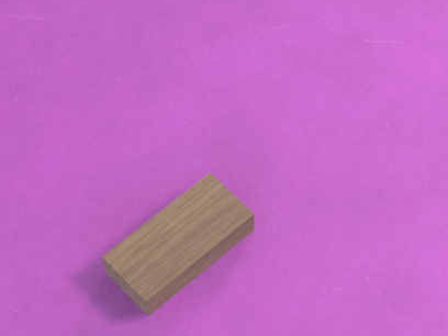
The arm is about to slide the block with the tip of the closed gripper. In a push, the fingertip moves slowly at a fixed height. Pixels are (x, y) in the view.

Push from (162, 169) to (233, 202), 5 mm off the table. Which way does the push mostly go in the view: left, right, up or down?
right

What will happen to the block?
It slides, and turns clockwise by about 30° (seen from above).
